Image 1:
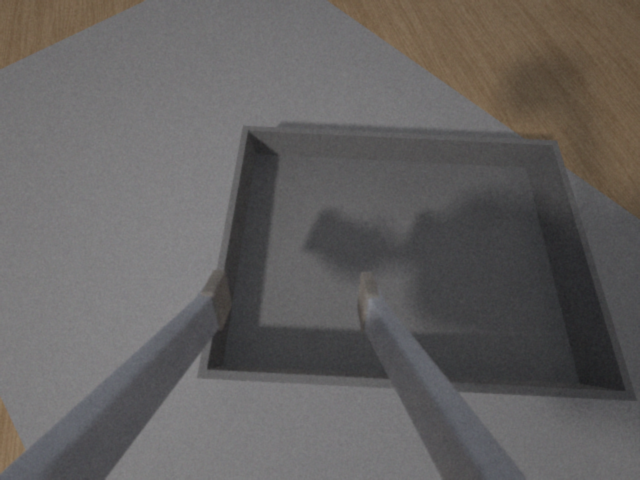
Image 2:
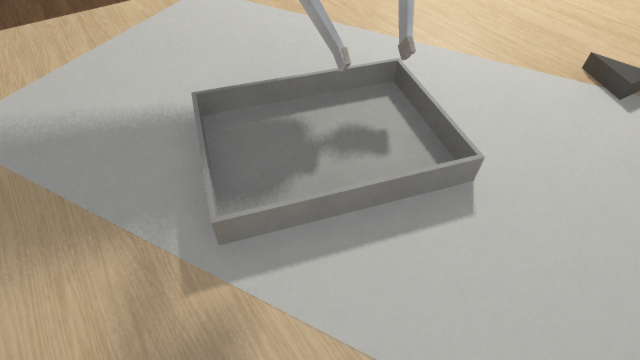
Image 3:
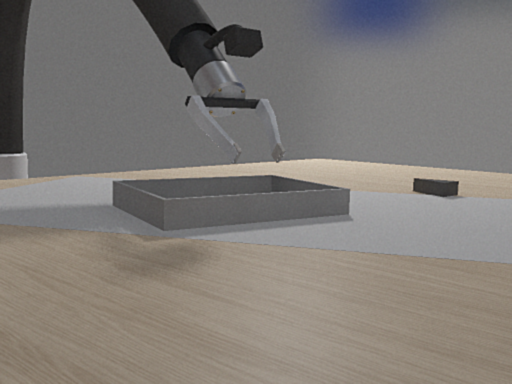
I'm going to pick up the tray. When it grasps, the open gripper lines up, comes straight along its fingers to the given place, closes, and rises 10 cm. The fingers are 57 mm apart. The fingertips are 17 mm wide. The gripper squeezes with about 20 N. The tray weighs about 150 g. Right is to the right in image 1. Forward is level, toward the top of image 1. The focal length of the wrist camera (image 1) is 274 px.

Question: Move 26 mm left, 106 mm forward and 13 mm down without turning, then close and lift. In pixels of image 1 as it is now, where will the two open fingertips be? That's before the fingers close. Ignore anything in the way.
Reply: (212, 120) and (304, 122)

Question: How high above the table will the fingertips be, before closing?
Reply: 40 mm

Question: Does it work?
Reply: No
